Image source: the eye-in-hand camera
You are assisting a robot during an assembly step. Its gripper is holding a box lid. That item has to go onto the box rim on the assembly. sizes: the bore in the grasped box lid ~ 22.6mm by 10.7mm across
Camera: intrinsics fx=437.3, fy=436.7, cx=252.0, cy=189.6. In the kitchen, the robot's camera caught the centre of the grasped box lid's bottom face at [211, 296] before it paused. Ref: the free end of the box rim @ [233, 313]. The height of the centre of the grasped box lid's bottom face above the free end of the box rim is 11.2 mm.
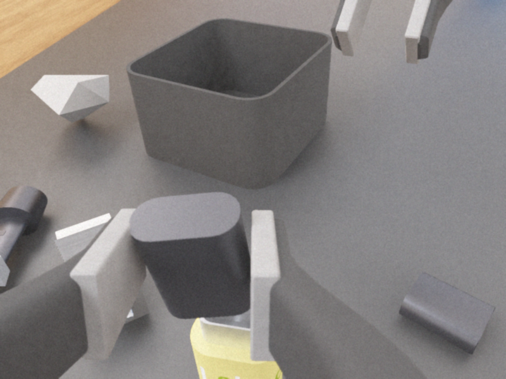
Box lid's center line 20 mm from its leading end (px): [196, 251]
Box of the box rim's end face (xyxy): [198, 297, 269, 330]
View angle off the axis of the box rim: 35.2°
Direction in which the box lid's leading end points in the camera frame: [0.12, 0.71, 0.69]
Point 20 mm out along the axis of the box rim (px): [228, 269]
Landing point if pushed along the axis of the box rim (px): [215, 319]
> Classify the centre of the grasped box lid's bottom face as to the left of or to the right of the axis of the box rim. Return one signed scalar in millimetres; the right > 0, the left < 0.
-5
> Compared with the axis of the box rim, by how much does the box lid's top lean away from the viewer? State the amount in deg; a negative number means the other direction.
-3.7
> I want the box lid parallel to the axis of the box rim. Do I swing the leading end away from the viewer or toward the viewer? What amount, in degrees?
3.7° toward
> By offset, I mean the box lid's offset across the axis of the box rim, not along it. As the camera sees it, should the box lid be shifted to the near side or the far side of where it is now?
the far side
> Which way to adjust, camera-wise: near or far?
Far.
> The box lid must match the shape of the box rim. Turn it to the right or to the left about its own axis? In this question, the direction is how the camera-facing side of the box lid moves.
Left
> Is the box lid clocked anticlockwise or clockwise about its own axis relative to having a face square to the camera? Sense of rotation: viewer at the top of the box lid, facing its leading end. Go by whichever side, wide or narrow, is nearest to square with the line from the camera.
Clockwise
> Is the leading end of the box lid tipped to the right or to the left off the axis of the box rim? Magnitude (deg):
5.3° right
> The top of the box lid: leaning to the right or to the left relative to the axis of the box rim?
Left
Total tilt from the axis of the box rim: 6.5°
